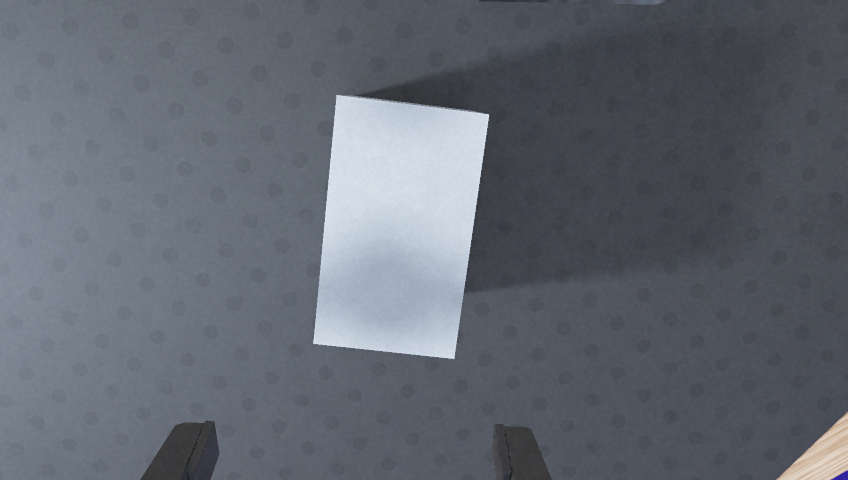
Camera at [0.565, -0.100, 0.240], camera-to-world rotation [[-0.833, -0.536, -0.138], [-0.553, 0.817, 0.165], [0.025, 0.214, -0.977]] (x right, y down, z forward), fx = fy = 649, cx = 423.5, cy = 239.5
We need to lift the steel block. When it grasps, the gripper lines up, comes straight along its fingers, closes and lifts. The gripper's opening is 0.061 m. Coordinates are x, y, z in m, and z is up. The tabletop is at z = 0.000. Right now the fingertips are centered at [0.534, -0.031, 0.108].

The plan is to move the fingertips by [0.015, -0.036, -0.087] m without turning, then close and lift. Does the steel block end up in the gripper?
Yes
